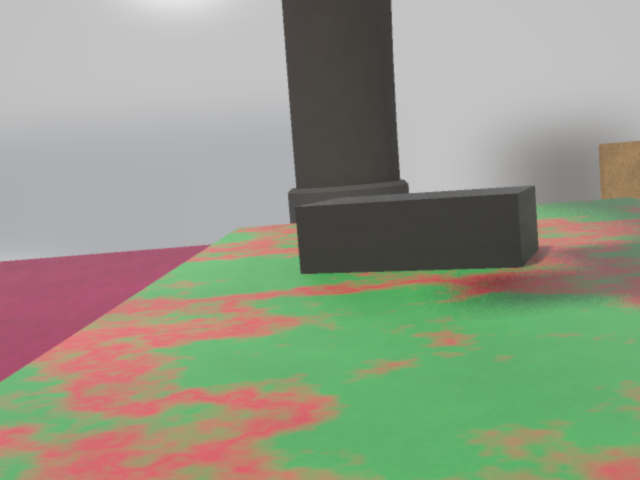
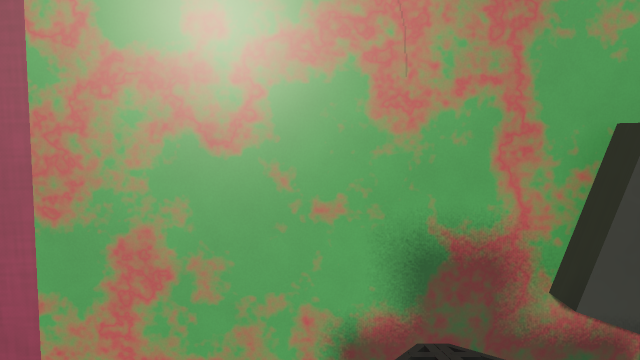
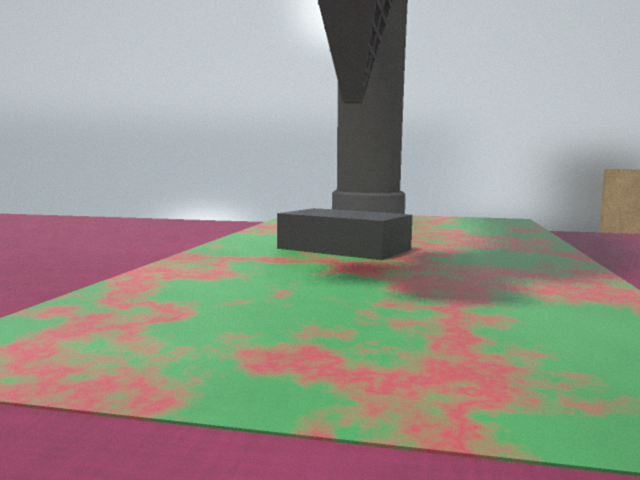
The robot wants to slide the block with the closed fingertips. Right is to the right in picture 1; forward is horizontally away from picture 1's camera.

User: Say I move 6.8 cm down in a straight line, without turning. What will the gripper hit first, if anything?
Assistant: Nothing
